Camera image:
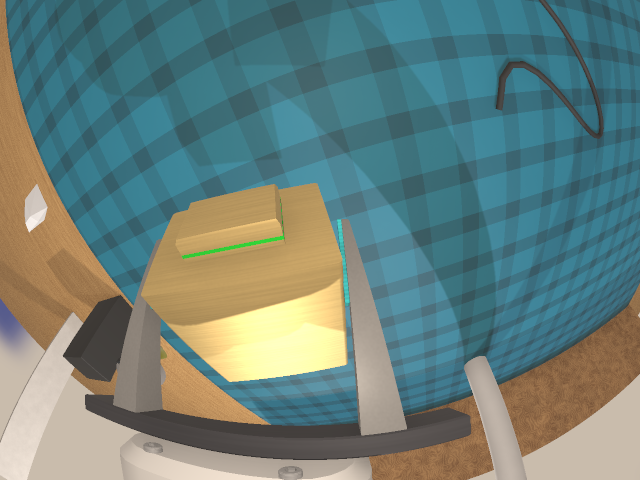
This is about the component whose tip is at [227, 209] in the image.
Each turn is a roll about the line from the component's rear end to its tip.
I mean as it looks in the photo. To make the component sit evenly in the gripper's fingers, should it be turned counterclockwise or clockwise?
clockwise
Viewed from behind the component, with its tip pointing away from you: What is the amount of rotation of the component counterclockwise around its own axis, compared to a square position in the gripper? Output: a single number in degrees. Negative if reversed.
-8.3
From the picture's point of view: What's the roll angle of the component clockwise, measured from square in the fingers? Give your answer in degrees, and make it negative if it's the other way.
-8.3
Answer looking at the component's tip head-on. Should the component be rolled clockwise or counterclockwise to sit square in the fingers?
clockwise
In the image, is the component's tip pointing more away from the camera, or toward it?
toward
